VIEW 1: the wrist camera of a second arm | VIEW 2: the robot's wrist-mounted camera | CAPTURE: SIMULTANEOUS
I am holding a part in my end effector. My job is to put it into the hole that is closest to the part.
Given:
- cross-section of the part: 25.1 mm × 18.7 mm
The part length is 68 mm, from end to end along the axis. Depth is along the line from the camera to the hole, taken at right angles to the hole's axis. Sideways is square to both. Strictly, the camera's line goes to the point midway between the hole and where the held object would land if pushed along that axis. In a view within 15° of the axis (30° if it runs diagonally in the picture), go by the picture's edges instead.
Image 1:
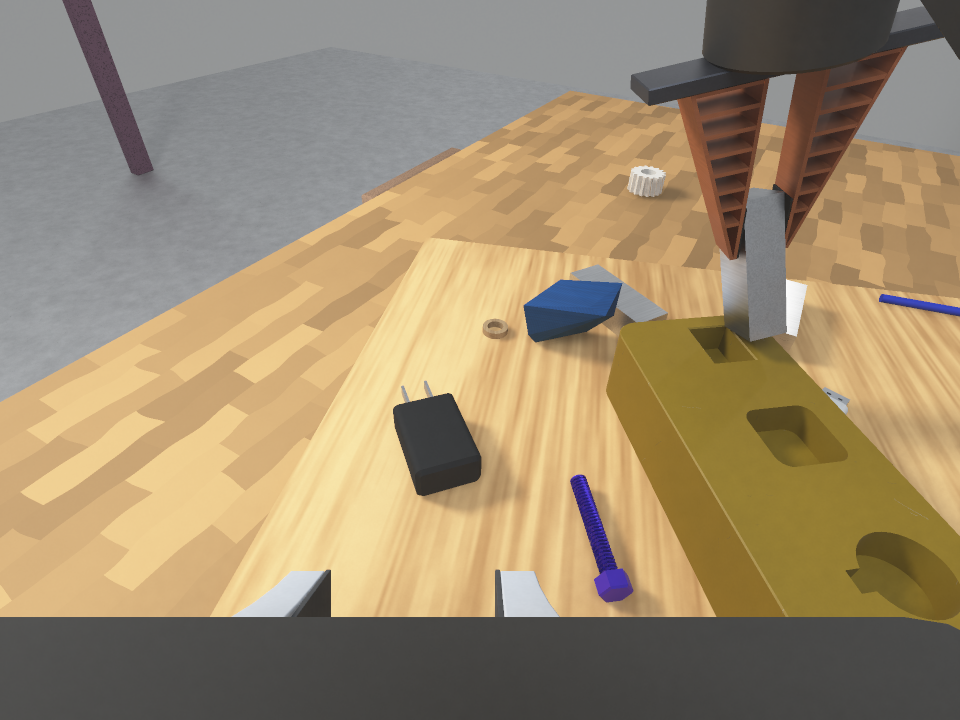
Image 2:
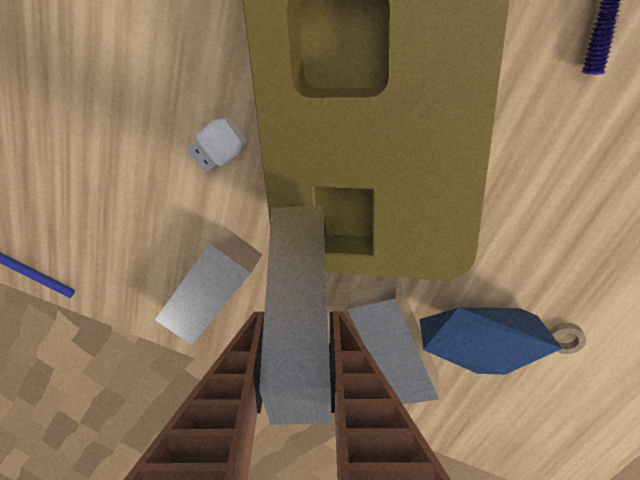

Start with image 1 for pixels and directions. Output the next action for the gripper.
Swing the part's rear end 22° right and 7° toward the camera, pivoting on its leading end. Turn it 3° counterclockwise, as seen from its rear end. Move the part 11.8 mm left and 10.8 mm toward the camera. Then guide it straight in.
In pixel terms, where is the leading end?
(754, 329)
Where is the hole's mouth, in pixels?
(721, 343)
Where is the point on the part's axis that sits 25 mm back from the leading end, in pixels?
(752, 282)
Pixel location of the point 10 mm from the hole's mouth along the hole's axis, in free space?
(727, 327)
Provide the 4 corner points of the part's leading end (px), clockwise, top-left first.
(724, 326), (758, 317), (786, 332), (749, 341)
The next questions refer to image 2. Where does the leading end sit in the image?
(299, 230)
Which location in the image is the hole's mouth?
(344, 222)
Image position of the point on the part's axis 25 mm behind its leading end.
(299, 283)
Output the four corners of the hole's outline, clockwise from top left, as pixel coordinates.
(313, 187), (372, 189), (372, 256), (318, 252)
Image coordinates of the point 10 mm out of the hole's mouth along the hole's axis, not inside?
(339, 235)
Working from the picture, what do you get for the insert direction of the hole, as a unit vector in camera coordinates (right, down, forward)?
[0.21, -0.48, 0.85]
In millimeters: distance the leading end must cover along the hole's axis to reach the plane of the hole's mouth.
7.3 mm
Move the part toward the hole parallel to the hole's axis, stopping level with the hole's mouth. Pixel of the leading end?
(304, 221)
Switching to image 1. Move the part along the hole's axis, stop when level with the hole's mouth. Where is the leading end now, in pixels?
(749, 340)
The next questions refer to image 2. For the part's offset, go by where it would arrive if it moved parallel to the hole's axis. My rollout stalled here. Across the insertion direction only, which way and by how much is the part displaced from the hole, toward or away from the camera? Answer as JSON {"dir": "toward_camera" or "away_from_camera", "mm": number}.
{"dir": "away_from_camera", "mm": 6.9}
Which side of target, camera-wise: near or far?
Far.
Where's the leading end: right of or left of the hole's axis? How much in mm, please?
14.4 mm left
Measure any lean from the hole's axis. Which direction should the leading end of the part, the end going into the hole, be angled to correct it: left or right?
right
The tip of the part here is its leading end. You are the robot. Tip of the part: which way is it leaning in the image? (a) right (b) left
b
